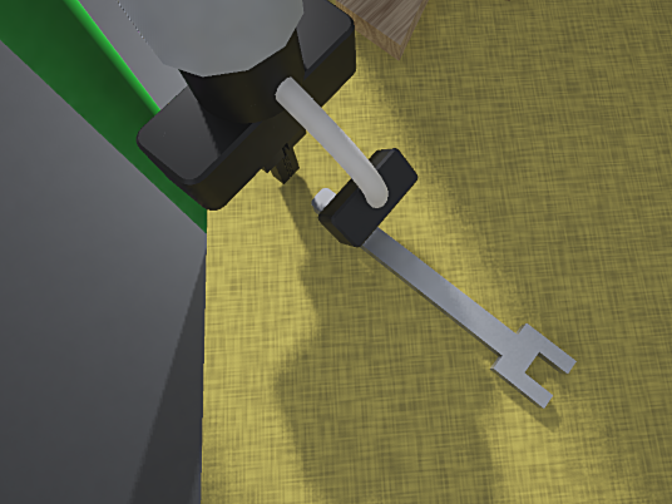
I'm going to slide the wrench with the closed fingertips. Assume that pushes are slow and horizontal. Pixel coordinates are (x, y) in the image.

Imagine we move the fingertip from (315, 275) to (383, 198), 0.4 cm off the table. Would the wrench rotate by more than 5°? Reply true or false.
true
